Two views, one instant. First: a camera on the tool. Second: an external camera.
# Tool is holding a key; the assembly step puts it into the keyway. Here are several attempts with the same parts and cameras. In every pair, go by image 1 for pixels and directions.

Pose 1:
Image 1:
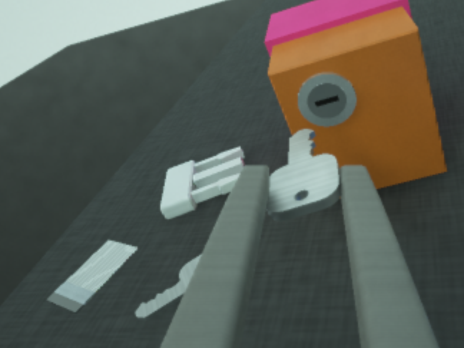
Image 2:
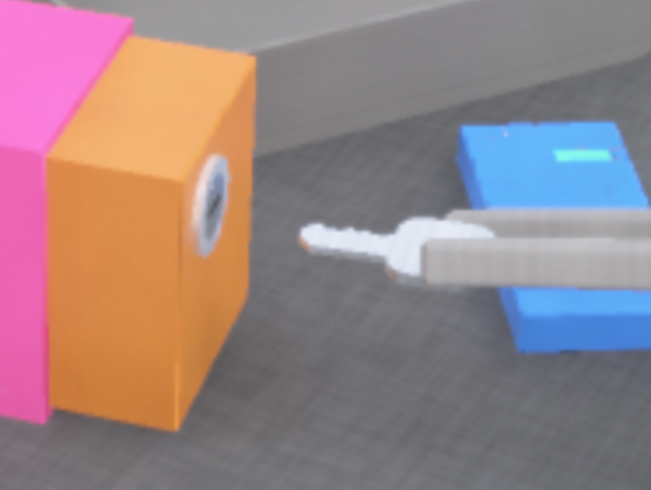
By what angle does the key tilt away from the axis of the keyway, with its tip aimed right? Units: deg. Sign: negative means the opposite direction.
-0.6
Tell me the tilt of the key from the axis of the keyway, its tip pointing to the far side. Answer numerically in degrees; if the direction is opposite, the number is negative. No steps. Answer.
+2.2
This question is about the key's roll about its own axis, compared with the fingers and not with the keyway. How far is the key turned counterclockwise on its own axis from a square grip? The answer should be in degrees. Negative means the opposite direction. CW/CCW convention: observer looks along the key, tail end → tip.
+20.4
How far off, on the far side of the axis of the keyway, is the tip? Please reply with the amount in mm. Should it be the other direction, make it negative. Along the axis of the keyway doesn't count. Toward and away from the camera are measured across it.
+0.2
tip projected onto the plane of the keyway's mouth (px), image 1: [303, 102]
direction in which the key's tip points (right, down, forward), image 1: [-0.02, -0.45, 0.89]

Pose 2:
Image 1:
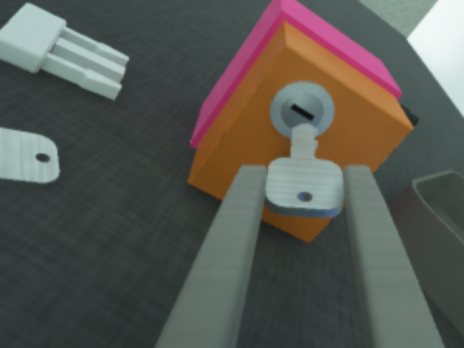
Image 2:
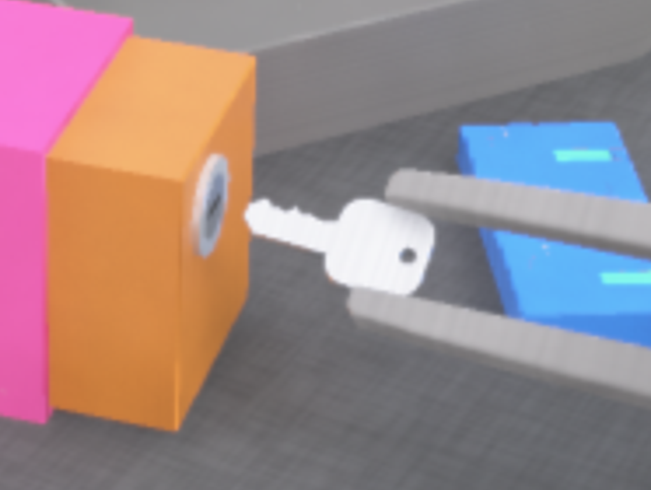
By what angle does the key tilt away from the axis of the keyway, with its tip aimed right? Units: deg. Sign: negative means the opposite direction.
+5.2
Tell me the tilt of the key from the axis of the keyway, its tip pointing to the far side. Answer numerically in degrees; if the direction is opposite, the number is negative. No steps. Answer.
-3.9
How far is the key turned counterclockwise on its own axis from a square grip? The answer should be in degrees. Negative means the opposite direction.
-4.6
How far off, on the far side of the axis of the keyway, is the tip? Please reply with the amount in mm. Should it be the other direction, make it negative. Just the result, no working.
+1.9
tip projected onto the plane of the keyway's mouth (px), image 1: [304, 116]
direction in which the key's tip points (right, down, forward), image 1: [0.00, -0.52, 0.85]

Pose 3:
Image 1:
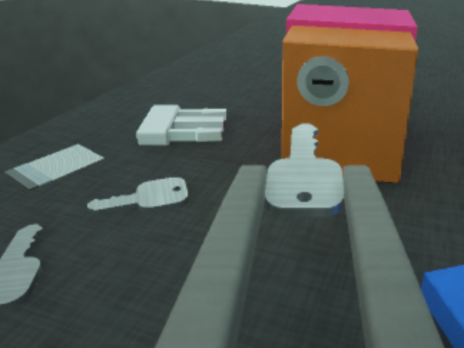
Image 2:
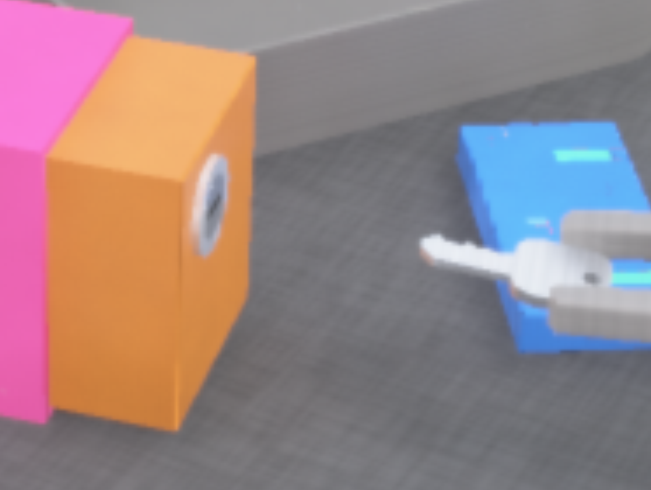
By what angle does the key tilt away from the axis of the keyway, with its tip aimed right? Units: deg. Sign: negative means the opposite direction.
-6.9
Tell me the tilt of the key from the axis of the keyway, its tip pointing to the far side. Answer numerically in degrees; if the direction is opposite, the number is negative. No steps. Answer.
-5.9
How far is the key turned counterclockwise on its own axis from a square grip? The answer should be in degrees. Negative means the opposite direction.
0.0
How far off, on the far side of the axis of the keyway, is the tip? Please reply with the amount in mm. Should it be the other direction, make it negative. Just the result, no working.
-0.2
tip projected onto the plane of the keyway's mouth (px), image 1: [317, 80]
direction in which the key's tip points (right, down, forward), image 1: [0.00, -0.52, 0.85]

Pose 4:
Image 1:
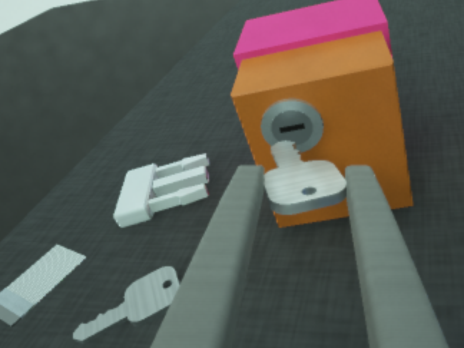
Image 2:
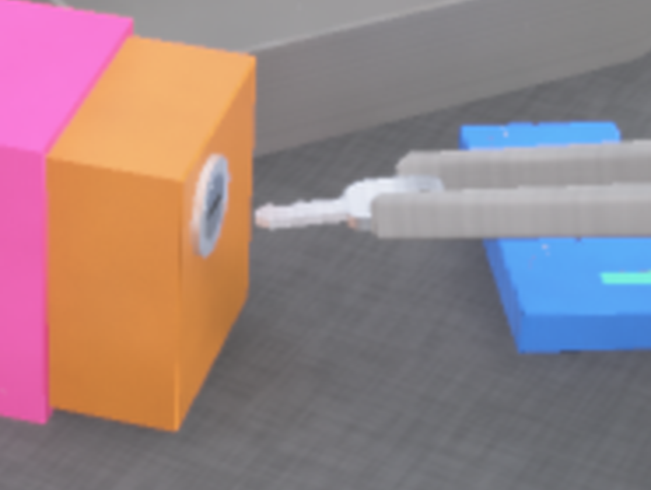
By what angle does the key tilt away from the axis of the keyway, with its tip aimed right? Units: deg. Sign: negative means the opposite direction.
-13.6
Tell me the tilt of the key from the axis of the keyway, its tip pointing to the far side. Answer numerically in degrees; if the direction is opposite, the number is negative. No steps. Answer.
+13.6
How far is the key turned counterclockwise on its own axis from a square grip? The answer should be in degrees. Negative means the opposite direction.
+6.4
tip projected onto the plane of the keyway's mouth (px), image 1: [283, 127]
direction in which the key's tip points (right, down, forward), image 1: [-0.26, -0.32, 0.91]

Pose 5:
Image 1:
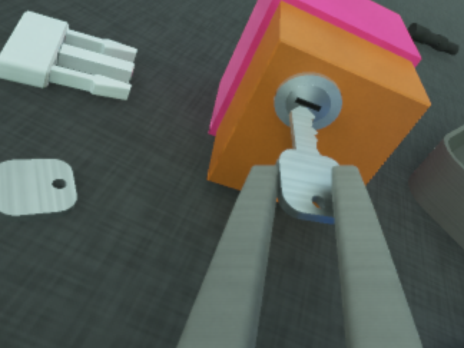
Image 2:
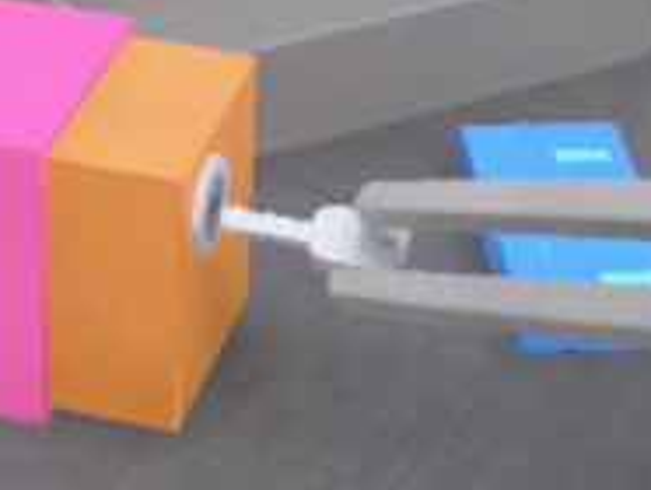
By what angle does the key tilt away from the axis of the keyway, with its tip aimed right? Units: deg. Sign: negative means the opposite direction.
-4.0
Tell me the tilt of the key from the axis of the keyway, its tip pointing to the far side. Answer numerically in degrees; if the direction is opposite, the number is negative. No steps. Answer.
-9.3
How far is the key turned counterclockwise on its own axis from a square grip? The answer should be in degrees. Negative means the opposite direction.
-26.0
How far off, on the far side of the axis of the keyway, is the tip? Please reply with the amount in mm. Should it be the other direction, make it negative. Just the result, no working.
+0.1
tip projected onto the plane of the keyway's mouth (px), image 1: [301, 105]
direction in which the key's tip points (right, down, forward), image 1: [-0.12, -0.71, 0.69]
